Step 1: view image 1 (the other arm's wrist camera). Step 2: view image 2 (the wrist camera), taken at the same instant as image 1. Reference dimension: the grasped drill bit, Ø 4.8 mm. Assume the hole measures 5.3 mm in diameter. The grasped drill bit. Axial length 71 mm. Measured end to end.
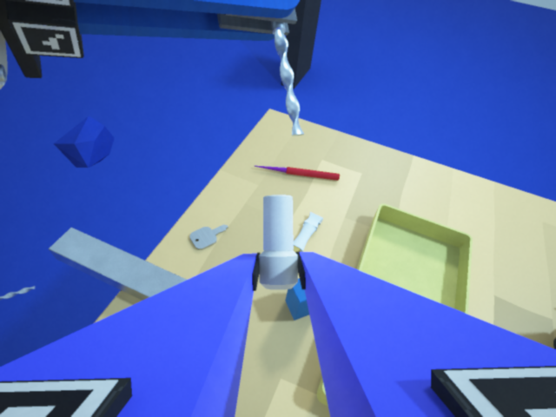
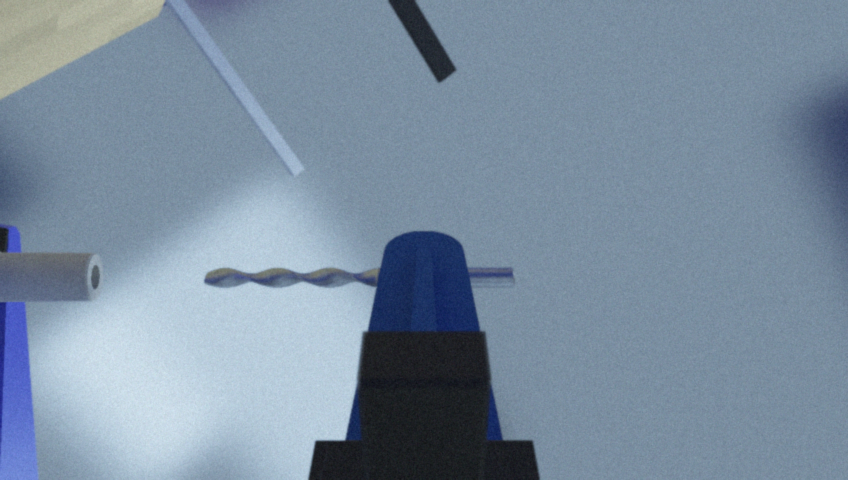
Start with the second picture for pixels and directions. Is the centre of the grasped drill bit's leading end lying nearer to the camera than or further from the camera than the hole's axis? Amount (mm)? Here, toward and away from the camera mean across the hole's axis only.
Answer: further, 7 mm

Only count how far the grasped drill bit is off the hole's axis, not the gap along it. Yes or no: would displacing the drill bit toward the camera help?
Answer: Yes

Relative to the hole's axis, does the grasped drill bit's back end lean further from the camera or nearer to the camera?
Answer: nearer

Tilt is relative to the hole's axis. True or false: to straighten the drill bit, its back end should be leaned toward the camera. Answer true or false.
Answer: false

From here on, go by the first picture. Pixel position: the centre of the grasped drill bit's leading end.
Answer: (298, 134)

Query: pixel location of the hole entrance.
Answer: (277, 196)

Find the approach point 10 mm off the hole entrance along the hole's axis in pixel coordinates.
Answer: (277, 168)

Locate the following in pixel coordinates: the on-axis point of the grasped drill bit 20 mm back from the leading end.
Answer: (288, 81)

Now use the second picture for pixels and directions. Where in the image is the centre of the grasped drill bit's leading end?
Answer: (207, 277)

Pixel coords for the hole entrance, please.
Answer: (95, 277)

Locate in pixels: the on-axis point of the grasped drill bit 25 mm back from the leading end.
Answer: (315, 277)

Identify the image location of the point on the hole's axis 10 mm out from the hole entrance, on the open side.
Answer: (145, 277)

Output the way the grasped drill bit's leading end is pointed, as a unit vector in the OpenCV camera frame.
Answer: [-1.00, 0.00, 0.00]

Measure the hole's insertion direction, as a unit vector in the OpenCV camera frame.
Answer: [-0.99, -0.01, -0.16]

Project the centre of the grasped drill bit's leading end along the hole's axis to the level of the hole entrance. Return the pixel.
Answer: (107, 277)

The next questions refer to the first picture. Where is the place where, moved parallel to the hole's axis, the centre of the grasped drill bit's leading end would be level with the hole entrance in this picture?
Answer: (298, 195)
